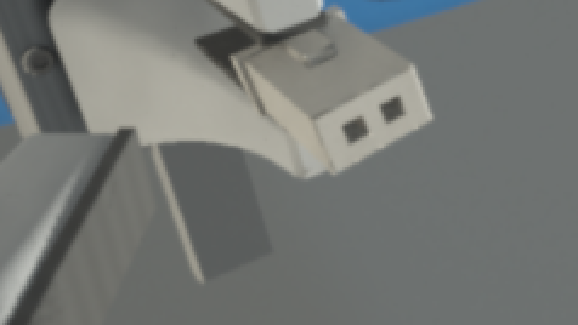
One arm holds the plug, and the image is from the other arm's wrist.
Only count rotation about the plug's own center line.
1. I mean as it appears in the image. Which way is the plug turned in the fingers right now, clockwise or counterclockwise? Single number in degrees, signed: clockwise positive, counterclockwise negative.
-7
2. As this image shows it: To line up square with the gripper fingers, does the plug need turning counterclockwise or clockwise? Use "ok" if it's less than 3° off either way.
Clockwise
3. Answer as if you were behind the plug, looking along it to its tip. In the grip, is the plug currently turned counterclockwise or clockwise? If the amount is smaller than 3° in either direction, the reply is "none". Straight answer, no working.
Clockwise
